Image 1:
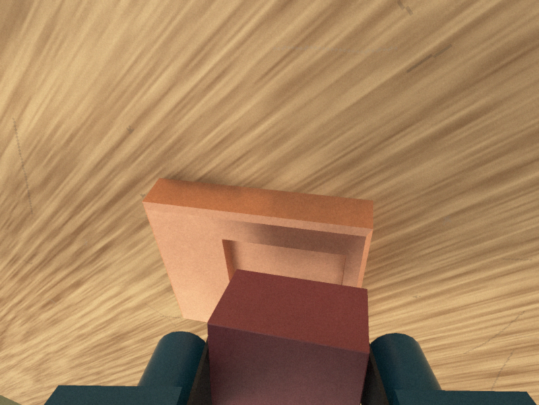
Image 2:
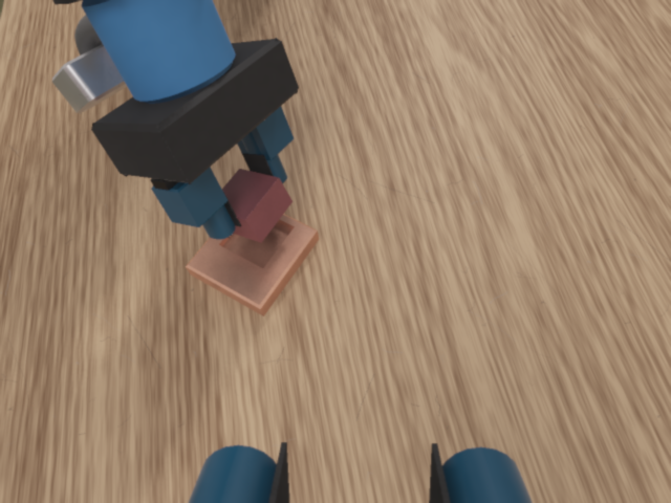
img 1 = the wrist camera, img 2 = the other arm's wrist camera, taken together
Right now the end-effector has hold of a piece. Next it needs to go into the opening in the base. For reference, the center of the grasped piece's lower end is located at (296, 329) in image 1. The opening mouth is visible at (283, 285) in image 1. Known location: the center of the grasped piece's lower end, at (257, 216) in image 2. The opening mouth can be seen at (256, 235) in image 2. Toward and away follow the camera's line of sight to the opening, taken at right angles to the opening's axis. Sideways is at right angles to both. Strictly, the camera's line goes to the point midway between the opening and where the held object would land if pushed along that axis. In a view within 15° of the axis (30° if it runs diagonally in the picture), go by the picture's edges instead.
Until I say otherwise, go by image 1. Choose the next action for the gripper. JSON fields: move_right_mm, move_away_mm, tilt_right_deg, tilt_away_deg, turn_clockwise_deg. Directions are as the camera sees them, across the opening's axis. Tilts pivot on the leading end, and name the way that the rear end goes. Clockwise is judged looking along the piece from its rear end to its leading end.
{"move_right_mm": -6.1, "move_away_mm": 1.1, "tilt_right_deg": 3, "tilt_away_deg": 18, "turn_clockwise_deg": 0}
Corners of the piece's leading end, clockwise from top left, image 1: (237, 268), (367, 288), (351, 387), (237, 364)
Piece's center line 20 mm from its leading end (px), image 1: (282, 392)
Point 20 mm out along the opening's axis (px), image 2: (250, 218)
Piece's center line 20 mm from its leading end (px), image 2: (242, 193)
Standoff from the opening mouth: 13.8 mm
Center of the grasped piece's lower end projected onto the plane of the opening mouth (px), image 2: (262, 228)
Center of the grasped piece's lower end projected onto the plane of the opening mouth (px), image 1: (303, 287)

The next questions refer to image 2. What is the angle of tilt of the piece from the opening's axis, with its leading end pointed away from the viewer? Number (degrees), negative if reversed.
-14

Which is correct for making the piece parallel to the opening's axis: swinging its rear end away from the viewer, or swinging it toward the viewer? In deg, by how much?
Toward, 14 degrees
